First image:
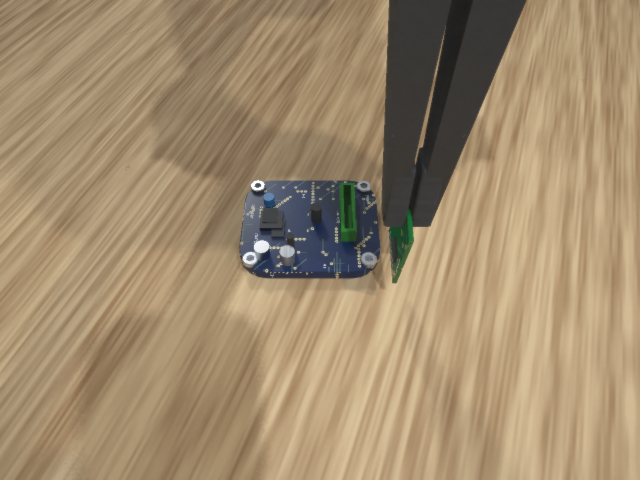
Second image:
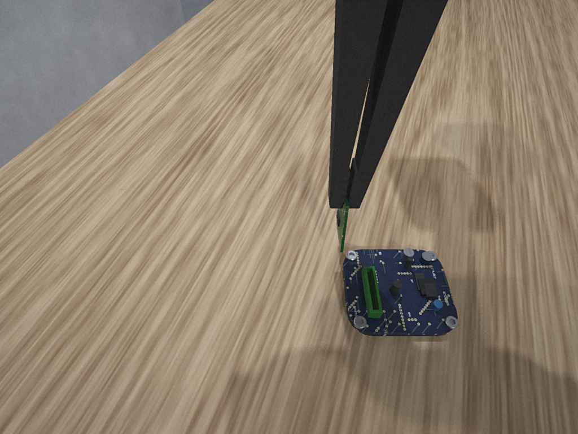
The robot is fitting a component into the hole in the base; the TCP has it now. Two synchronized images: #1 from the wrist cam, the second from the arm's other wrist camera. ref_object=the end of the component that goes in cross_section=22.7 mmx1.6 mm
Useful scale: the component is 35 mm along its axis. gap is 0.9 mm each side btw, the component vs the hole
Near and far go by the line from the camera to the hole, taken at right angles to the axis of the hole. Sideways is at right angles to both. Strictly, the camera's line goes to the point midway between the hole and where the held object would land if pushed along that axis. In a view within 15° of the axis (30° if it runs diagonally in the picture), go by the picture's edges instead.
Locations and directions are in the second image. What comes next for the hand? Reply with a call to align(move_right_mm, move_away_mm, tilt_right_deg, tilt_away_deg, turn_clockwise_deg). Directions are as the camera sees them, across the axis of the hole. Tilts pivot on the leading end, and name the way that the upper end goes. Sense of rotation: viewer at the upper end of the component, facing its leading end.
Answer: align(26.1, -21.5, 5, -8, 0)
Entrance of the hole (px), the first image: [347, 205]
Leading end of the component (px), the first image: [392, 256]
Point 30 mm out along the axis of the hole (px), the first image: [351, 154]
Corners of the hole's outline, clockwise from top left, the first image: [343, 184], [351, 184], [353, 228], [344, 228]
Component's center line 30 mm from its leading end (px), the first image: [406, 217]
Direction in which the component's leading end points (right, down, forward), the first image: [-0.03, 0.46, 0.89]
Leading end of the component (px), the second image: [339, 237]
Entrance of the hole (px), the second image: [372, 288]
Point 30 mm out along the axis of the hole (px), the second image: [385, 260]
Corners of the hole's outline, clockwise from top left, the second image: [366, 268], [372, 268], [379, 310], [373, 310]
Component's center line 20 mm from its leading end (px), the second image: [342, 212]
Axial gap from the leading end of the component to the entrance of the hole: 4.7 mm
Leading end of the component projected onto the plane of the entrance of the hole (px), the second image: [338, 242]
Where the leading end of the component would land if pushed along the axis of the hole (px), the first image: [391, 263]
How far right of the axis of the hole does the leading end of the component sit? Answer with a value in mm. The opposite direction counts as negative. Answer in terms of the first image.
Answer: 20.3
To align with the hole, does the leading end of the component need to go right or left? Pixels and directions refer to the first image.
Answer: Left
